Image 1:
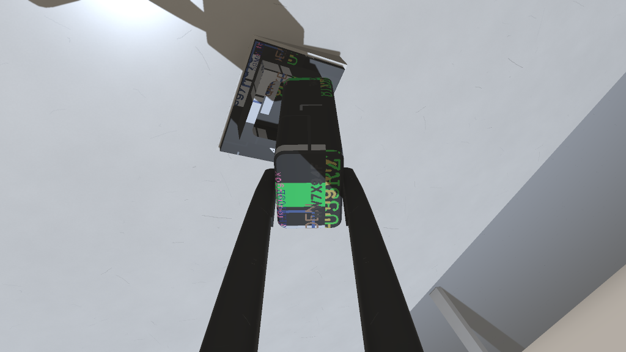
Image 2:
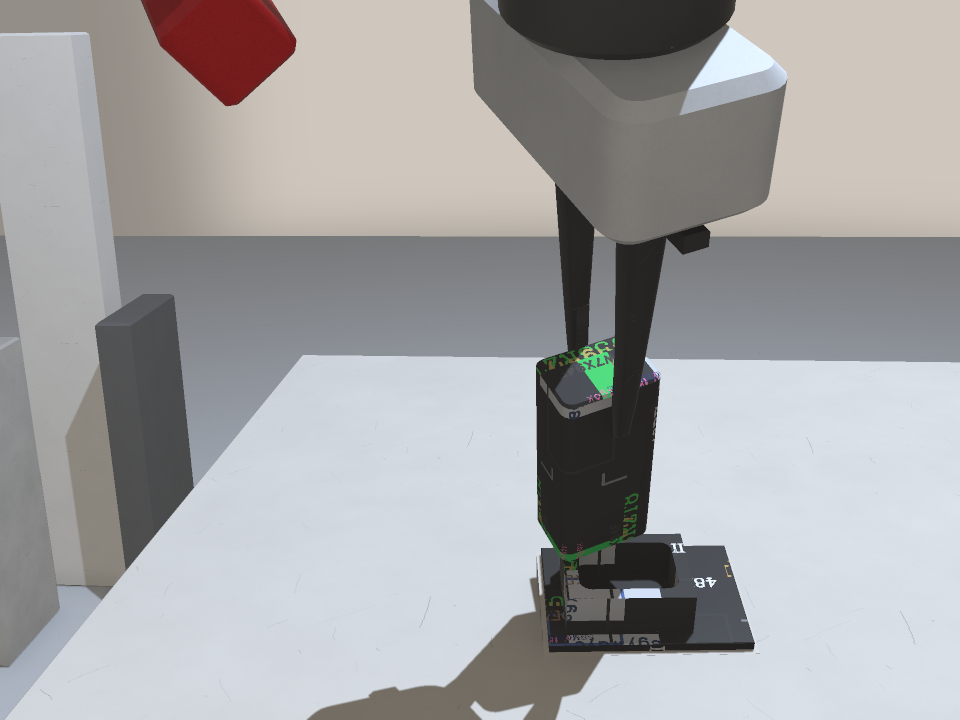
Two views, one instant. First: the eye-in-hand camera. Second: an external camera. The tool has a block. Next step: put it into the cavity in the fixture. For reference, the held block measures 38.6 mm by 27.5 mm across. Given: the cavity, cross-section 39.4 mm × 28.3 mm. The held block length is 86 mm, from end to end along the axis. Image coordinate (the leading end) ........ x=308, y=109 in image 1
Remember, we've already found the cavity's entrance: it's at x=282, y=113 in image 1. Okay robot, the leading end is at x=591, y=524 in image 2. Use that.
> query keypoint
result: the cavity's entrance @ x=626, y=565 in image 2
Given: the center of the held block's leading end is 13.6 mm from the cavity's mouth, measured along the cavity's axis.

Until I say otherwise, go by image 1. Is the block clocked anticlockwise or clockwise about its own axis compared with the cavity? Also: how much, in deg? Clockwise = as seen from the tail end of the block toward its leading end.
22° anticlockwise
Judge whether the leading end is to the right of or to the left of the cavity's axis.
Right
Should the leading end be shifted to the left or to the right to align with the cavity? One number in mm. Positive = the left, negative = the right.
+15.7
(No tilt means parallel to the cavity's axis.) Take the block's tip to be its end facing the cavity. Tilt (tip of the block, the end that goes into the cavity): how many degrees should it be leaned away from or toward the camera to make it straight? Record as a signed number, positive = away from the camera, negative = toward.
-9°
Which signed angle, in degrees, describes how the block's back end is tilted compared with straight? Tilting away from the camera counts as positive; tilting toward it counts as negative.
-9°
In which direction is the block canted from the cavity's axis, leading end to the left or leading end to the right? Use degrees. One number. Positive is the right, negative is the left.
+9
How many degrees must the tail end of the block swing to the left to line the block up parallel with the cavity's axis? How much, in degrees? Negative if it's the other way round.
-9
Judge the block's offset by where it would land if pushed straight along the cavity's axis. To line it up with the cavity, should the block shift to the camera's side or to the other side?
the other side
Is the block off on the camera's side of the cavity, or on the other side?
the camera's side
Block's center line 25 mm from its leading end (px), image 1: x=308, y=128
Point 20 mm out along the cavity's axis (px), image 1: x=287, y=131
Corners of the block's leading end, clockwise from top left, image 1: x=285, y=79, x=330, y=78, x=329, y=137, x=287, y=137
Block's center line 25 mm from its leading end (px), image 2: x=593, y=483
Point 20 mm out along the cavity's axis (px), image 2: x=628, y=525
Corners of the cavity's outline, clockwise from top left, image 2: x=574, y=543, x=669, y=542, x=680, y=588, x=580, y=589
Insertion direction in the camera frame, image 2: [0.02, 0.87, 0.49]
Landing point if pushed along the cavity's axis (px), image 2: x=590, y=550
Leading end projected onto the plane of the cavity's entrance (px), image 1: x=303, y=98
